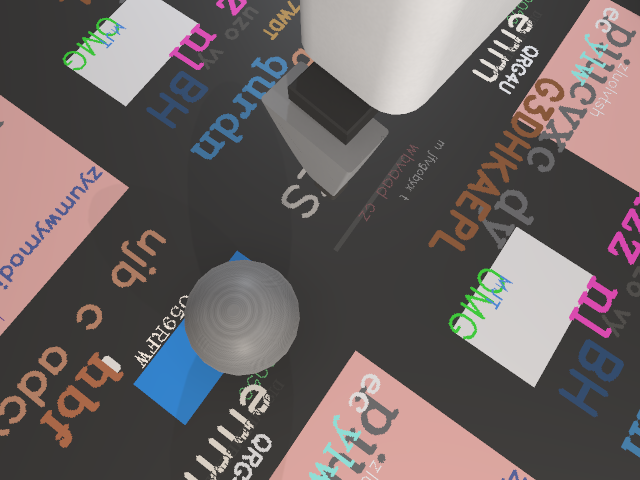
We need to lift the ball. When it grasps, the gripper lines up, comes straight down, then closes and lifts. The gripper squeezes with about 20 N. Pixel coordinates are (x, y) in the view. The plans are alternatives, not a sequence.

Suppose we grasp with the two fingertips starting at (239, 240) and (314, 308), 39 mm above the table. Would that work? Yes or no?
No

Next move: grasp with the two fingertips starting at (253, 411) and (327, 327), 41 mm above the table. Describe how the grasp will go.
The fingers miss it, and close on air.

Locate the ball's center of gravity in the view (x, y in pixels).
(243, 316)
